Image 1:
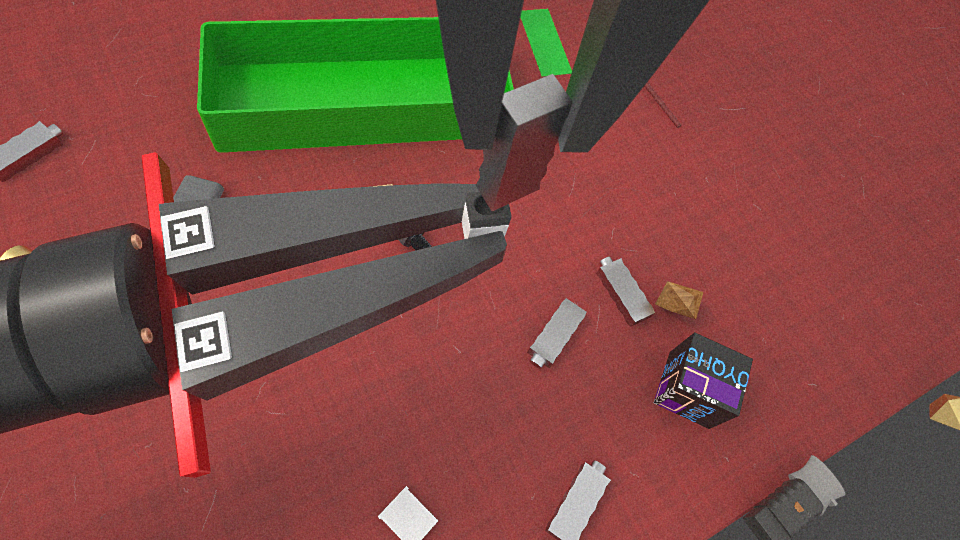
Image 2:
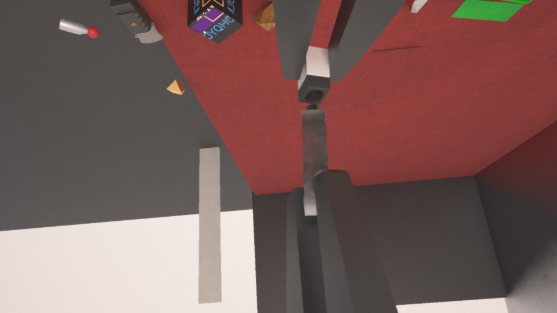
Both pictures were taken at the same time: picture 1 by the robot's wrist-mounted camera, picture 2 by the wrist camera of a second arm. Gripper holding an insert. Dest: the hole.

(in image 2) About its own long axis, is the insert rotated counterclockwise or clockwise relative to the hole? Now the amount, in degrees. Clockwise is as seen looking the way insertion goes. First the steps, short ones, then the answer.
Across its leading end, its midline runs from [306, 109] to [319, 108]
Matched to the hole, that would run from [306, 108] to [319, 110]
So it's rolled about 20° counterclockwise
Answer: counterclockwise, 20°
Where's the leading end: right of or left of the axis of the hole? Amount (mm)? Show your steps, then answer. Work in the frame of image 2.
Leading end at [312, 109], hole at [314, 96]
Gap along the axis ≈ 3.9 mm
Pushed straight in, it lands at [312, 102]
Its miss has a component of 1.9 px left
Scale that way ≈ 2.06 px/mm
Offset = 1.9 / 2.06 = 0.9 mm
Answer: left, 0.9 mm
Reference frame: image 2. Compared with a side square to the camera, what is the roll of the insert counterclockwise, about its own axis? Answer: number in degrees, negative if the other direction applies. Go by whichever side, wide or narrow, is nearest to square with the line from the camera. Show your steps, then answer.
Across its leading end, its midline runs from [306, 109] to [319, 108]
Square to the camera, that would run from [306, 109] to [319, 108]
So it's rolled about 0°
Answer: 0
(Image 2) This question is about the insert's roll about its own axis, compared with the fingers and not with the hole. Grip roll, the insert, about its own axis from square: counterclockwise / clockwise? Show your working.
Across its leading end, its midline runs from [306, 109] to [319, 108]
Square in the fingers, that would run from [306, 108] to [319, 110]
So it's rolled about 28° counterclockwise
Answer: counterclockwise
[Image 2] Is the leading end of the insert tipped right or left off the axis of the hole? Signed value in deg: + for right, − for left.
0
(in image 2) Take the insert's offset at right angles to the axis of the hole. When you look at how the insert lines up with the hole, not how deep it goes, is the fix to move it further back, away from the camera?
No
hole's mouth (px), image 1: [489, 204]
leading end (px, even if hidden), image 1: [505, 195]
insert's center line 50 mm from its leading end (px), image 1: [532, 109]
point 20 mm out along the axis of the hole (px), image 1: [497, 176]
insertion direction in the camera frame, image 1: [-0.11, 0.37, 0.92]
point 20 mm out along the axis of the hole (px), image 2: [316, 133]
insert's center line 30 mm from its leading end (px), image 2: [315, 166]
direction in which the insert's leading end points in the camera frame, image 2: [-0.01, -0.93, 0.38]
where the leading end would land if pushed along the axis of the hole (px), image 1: [503, 200]
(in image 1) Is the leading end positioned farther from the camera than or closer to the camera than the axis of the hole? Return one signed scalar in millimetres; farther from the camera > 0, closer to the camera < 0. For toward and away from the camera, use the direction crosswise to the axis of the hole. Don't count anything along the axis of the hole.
+3.2
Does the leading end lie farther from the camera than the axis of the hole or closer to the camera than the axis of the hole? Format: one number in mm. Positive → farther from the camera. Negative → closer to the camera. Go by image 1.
+3.2
